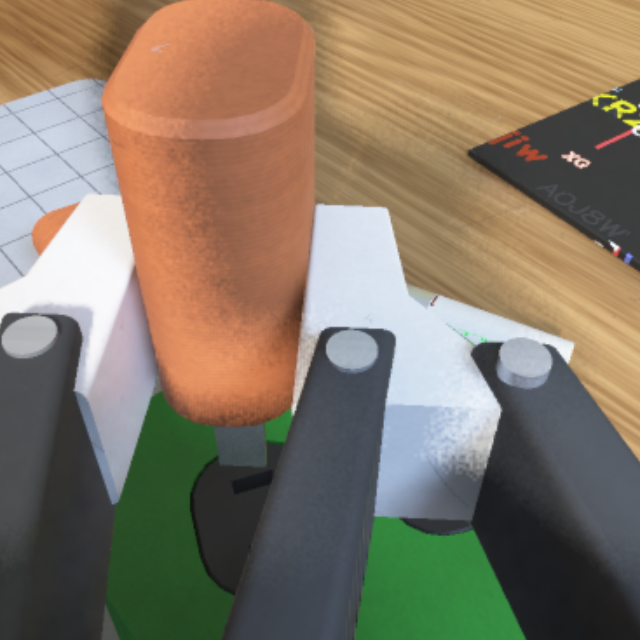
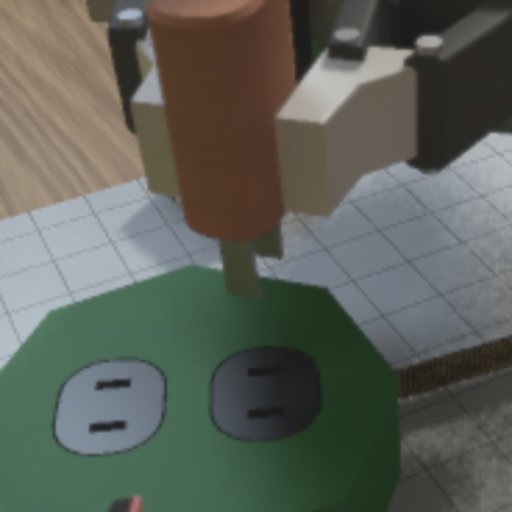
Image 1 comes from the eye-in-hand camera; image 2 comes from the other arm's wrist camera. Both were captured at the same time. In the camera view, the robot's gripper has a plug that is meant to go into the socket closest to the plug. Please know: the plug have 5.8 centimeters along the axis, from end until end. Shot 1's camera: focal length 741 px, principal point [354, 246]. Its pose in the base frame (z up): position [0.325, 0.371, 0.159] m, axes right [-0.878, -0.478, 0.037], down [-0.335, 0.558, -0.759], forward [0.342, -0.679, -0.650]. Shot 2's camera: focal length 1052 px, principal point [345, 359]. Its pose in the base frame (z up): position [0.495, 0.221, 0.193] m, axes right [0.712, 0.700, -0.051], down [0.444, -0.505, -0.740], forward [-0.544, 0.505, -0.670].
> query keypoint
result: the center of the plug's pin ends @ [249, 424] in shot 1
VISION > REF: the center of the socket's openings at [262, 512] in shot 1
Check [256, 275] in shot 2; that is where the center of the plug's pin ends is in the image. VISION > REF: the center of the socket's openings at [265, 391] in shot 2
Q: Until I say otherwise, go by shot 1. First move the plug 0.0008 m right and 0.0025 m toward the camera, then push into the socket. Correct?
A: Not yet. That move goes the wrong way. Roll the plug 22° counterclockwise, as seen from its top. Move the plug 0.0008 m right and 0.0025 m away from the camera. Then guide it straight in.

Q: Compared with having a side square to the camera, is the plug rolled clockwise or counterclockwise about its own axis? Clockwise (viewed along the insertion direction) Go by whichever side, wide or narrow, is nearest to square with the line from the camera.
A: Clockwise
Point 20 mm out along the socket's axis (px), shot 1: [257, 444]
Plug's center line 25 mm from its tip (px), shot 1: [238, 300]
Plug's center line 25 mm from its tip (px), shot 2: [241, 164]
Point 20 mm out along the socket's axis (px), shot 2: [255, 318]
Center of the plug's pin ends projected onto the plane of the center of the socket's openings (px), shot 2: [270, 383]
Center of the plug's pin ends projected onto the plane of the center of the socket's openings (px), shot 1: [259, 526]

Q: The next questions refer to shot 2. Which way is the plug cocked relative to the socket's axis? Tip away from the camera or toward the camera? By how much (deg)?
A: 0°
